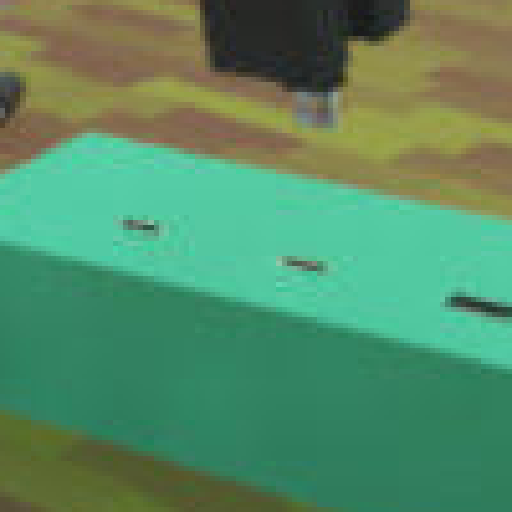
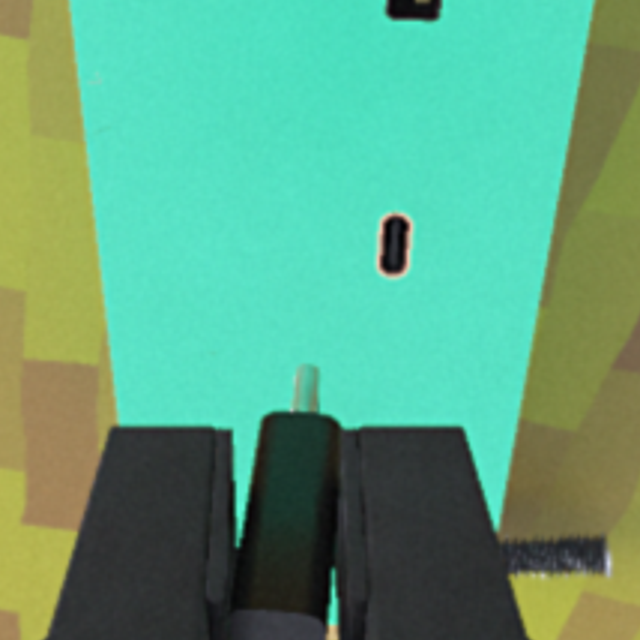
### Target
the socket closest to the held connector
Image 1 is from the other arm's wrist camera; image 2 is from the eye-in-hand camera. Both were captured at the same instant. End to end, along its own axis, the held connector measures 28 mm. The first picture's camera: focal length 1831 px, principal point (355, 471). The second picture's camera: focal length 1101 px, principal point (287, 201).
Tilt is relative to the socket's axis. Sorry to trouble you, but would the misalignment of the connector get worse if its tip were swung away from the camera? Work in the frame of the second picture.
No

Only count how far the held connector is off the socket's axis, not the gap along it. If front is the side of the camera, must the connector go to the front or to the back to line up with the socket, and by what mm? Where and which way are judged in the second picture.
To the front, 2 mm.

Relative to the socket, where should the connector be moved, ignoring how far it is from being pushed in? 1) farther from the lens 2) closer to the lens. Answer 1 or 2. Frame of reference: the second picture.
2

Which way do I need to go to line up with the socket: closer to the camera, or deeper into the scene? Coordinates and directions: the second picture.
Closer to the camera.

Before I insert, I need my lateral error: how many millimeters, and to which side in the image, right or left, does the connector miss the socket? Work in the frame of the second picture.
8 mm, left

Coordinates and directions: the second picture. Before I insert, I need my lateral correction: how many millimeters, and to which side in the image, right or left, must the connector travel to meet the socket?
8 mm, right
